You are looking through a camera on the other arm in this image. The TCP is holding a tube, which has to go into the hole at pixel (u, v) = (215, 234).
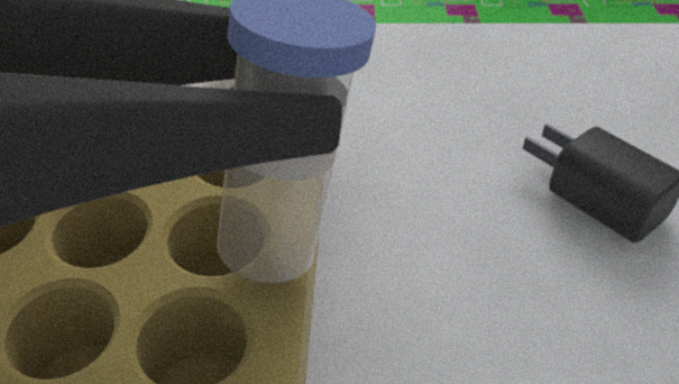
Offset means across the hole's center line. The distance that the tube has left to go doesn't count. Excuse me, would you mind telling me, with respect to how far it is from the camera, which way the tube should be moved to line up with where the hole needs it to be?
Farther from the camera
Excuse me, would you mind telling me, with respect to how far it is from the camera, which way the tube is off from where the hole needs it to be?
Too near the camera
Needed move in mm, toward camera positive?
-17.5 mm
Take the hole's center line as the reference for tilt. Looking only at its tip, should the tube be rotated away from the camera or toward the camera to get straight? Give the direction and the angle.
Away from the camera, 6°
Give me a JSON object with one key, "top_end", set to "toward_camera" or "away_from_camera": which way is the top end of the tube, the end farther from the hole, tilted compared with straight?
{"top_end": "away_from_camera"}
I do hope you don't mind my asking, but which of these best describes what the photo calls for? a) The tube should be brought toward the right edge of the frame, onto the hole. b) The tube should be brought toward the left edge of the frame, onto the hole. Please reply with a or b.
b
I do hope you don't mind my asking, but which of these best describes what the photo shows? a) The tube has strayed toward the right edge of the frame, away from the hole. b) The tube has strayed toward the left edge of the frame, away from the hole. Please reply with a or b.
a
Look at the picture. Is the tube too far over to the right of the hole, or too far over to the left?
right
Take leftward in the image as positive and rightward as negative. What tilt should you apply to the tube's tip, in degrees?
-10°
